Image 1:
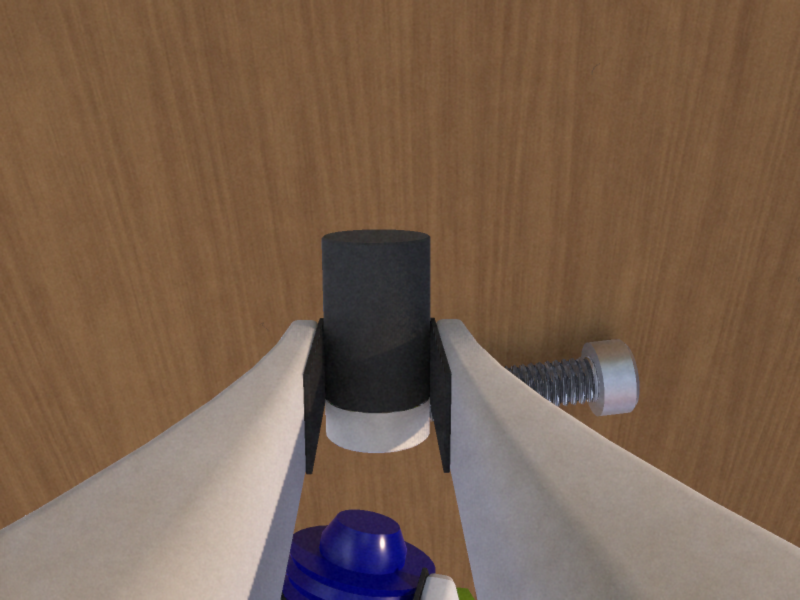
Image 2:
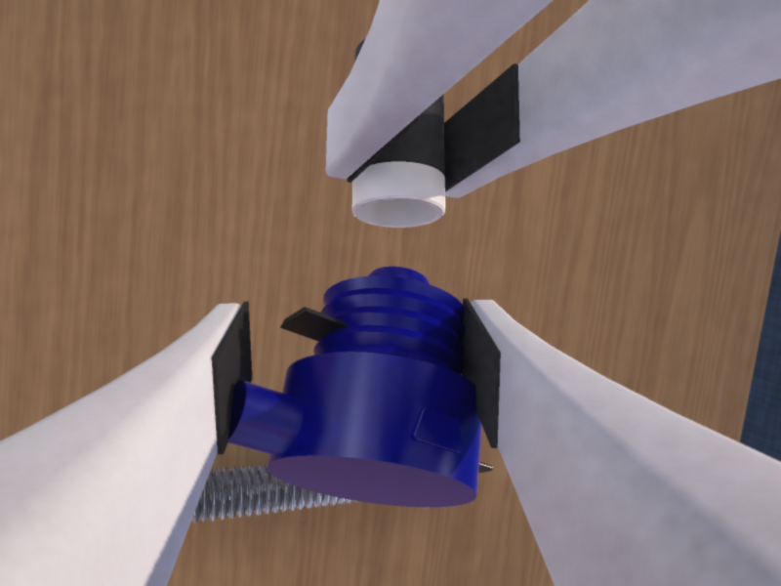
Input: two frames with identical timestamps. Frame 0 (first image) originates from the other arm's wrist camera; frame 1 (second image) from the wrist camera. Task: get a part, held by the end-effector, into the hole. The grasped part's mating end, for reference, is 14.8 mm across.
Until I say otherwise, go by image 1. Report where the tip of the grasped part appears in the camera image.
[368, 521]

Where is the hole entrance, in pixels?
[378, 432]

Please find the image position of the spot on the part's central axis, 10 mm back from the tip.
[357, 578]

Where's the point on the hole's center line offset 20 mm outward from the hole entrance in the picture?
[378, 538]

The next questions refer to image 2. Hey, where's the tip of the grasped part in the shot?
[398, 280]

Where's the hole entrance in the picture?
[398, 213]

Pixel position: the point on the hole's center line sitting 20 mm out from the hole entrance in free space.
[398, 316]

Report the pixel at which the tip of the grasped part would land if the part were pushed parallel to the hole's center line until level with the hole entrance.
[399, 205]

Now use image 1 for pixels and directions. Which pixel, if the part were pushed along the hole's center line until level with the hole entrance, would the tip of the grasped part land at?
[367, 442]

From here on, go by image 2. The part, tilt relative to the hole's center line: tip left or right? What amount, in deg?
Right, 6.6 degrees

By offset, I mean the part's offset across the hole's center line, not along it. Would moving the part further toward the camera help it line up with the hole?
No

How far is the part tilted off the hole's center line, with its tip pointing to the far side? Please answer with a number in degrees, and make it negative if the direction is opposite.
13.1

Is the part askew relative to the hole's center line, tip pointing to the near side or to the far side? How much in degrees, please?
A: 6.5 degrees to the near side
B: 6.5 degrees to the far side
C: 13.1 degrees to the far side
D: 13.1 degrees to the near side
C

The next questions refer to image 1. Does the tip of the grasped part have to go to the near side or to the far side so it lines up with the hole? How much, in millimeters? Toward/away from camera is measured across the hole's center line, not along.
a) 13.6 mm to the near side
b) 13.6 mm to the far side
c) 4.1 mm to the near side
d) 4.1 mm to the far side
d
